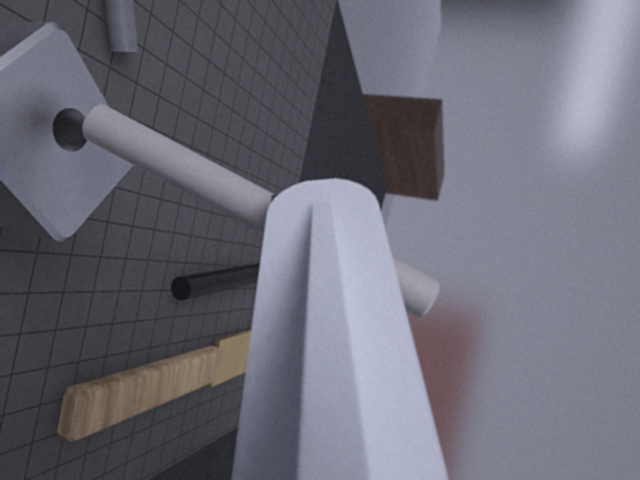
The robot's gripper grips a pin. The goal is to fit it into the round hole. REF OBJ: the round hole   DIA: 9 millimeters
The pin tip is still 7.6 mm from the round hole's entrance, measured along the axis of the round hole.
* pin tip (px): [93, 121]
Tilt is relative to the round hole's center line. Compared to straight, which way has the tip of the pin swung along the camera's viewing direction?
Toward the camera
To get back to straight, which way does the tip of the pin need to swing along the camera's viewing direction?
Away from the camera
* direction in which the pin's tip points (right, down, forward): [-0.88, -0.47, 0.08]
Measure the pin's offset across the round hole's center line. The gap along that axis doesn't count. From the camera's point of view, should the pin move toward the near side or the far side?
Toward the far side.
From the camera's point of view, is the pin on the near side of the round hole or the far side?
The near side.
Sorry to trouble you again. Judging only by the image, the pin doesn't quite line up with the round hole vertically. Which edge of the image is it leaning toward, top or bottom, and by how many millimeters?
Top, 2.3 mm
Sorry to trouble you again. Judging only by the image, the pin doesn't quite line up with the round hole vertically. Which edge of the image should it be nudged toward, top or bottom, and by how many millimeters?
Bottom, 2.3 mm
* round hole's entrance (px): [71, 130]
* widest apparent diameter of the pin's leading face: 32 px
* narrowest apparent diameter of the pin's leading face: 19 px
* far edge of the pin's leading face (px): [103, 121]
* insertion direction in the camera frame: [-0.91, -0.18, 0.37]
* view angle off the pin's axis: 58°
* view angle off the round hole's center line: 41°
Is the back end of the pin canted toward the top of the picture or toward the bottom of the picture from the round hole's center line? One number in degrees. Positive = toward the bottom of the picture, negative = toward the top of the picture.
20
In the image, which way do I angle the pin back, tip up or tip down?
Tip down
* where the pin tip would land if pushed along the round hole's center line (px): [66, 118]
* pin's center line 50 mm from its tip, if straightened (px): [327, 148]
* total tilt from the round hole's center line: 24°
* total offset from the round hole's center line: 2.6 mm
